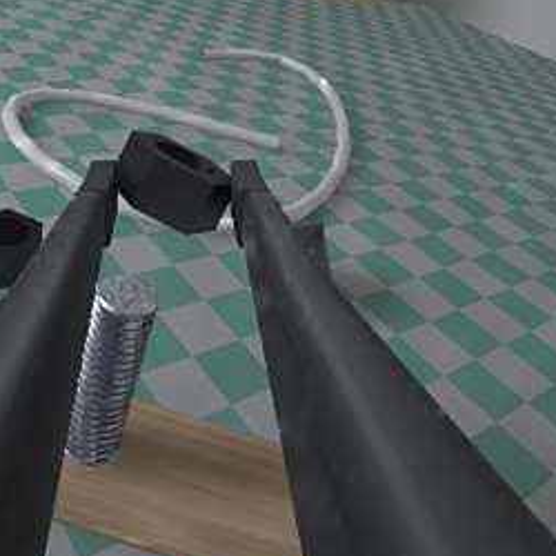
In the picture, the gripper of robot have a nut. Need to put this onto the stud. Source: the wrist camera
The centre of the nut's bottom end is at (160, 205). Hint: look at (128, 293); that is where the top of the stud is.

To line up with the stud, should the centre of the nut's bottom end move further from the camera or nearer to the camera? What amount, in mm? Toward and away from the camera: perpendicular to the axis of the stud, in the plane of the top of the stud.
nearer, 6.5 mm

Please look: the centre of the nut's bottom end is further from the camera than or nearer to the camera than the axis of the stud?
further

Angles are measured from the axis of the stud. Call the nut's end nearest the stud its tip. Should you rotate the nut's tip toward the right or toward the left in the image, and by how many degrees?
Toward the right, 12°

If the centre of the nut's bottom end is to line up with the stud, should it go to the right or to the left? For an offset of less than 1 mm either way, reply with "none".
left

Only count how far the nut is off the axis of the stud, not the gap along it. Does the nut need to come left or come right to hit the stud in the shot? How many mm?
Left, 1.7 mm

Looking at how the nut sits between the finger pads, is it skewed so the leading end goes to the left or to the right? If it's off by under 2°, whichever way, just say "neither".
left

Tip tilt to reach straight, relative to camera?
15° away from the camera.

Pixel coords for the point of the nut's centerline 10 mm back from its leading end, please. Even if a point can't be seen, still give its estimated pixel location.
(185, 158)

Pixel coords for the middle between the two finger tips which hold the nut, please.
(173, 185)

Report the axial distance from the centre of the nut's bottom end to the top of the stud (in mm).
15.8 mm

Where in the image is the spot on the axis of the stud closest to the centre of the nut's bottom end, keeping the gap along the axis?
(146, 222)

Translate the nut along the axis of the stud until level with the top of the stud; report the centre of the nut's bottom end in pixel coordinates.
(142, 274)
